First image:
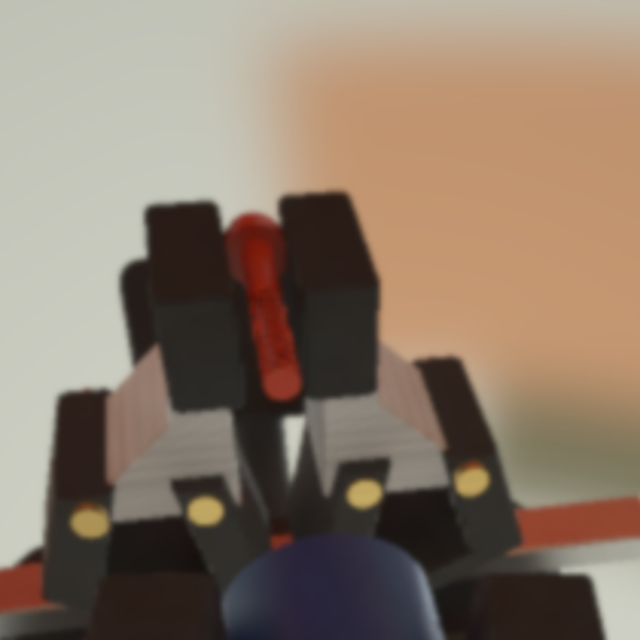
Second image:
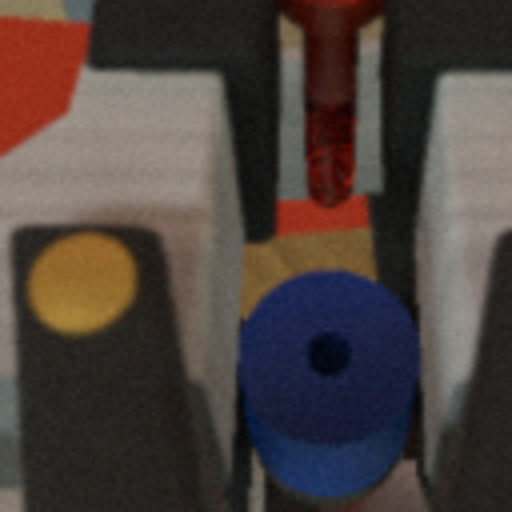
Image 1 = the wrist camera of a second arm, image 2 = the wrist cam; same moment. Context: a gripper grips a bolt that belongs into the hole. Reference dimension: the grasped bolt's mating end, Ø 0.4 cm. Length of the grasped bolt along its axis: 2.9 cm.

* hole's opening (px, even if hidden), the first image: (326, 613)
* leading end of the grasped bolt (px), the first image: (282, 384)
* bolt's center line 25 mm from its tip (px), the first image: (257, 261)
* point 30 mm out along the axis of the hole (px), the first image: (284, 407)
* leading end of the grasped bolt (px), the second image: (330, 188)
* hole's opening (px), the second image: (329, 354)
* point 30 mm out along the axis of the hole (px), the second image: (329, 220)
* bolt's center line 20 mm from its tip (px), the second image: (330, 44)
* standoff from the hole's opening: 29.8 mm
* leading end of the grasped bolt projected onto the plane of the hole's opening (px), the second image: (329, 325)
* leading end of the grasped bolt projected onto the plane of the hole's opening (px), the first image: (324, 589)
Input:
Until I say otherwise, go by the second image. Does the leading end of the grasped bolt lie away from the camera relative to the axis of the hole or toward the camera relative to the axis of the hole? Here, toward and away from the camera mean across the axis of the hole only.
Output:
away
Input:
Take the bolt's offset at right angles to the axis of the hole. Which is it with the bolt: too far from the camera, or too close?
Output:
Too far from the camera, 3.0 mm.
